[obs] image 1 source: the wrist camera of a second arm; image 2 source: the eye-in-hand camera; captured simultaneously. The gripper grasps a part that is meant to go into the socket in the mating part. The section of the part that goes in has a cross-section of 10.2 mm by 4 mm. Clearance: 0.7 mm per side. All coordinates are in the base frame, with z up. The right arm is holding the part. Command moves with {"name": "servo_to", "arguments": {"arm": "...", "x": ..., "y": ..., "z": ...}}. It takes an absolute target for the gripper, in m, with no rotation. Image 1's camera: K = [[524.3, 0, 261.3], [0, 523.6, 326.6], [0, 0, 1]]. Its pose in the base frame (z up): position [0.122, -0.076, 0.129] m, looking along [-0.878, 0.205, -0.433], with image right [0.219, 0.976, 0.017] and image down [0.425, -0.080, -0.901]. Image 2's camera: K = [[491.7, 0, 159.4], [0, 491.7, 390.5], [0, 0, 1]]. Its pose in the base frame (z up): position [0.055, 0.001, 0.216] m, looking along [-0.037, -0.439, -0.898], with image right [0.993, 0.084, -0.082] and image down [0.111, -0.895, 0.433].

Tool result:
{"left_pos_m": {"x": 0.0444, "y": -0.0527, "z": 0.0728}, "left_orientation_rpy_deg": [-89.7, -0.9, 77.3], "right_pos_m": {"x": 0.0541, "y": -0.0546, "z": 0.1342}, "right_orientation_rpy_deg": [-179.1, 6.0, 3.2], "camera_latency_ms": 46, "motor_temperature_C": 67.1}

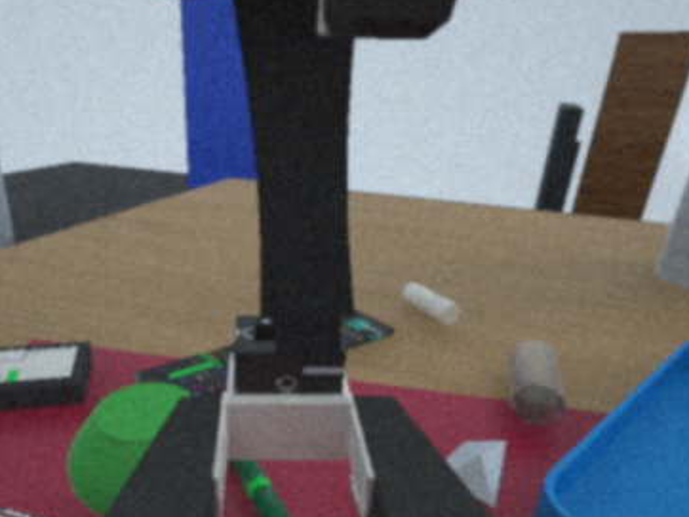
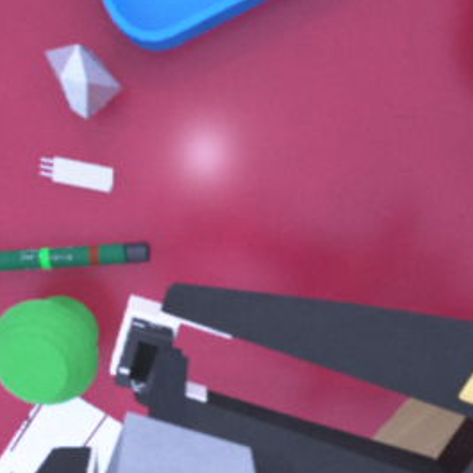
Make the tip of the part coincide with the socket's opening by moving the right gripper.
{"name": "servo_to", "arguments": {"arm": "right", "x": 0.0470, "y": -0.0559, "z": 0.1343}}
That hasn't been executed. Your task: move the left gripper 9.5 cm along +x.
{"name": "servo_to", "arguments": {"arm": "left", "x": 0.1394, "y": -0.0527, "z": 0.0728}}
